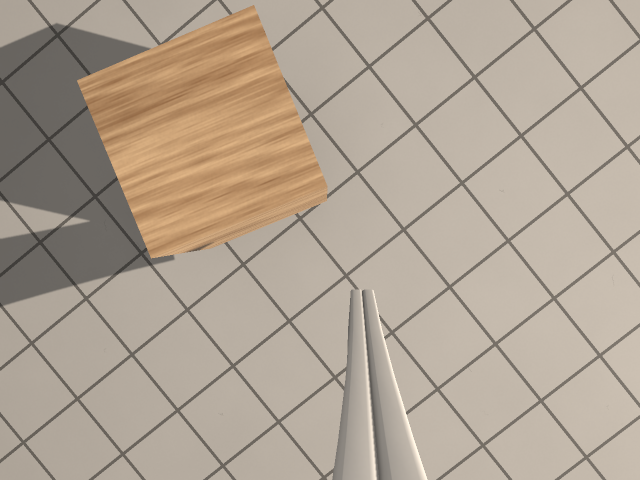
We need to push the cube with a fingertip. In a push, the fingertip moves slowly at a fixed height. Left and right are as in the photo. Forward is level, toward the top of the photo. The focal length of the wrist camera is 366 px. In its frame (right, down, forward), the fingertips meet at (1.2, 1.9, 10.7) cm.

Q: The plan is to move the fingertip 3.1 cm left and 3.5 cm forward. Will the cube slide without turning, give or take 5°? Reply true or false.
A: true

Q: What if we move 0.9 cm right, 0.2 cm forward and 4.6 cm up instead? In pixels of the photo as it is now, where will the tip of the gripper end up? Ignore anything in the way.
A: (442, 353)

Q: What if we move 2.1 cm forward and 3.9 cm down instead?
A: (351, 233)

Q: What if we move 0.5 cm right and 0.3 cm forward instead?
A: (376, 295)
